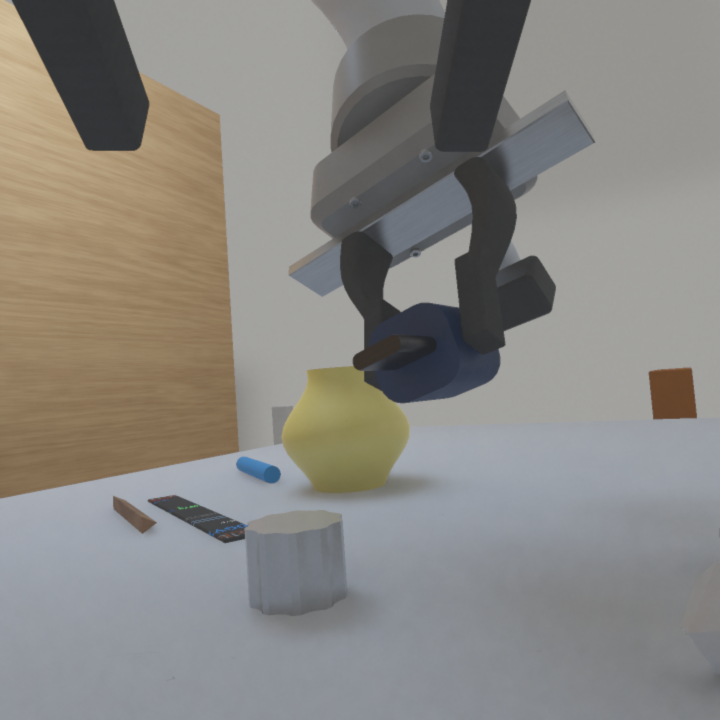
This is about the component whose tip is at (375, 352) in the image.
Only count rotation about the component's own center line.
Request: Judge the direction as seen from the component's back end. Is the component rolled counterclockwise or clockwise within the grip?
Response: clockwise
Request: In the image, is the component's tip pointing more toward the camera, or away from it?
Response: toward
